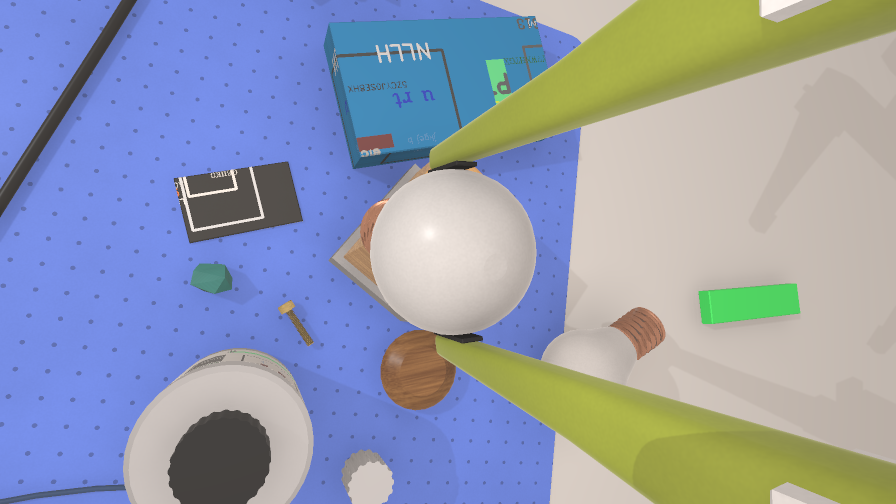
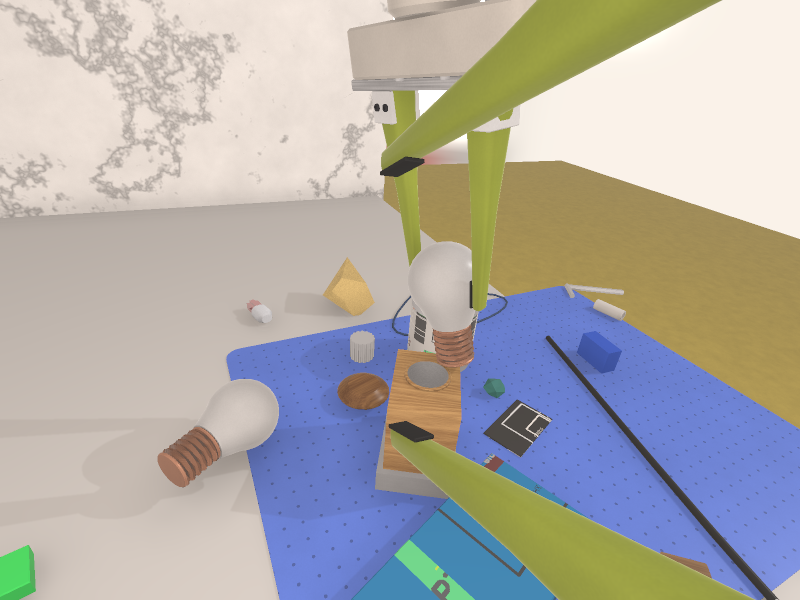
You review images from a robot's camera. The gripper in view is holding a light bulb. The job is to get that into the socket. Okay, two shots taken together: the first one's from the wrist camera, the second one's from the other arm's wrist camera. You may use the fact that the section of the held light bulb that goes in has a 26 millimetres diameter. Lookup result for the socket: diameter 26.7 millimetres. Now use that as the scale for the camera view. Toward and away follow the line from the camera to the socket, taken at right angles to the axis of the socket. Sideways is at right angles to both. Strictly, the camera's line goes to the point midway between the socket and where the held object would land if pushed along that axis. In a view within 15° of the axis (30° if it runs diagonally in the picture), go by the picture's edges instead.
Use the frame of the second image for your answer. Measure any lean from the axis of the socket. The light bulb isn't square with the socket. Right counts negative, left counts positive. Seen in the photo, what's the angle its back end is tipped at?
14°

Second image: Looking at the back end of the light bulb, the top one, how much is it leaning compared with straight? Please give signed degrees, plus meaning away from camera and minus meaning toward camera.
+7°

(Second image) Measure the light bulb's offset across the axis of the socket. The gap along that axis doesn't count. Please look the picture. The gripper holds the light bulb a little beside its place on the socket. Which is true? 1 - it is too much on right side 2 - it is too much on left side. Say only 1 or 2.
1

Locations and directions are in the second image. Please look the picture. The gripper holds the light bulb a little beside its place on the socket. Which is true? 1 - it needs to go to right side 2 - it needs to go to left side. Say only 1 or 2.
2

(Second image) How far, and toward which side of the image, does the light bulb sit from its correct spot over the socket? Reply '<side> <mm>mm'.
right 16.2mm

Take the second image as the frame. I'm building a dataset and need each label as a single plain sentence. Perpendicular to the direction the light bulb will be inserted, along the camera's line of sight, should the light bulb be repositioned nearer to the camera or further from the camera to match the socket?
It should be repositioned nearer to the camera.

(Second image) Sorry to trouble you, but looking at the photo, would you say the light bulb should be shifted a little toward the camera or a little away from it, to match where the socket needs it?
toward
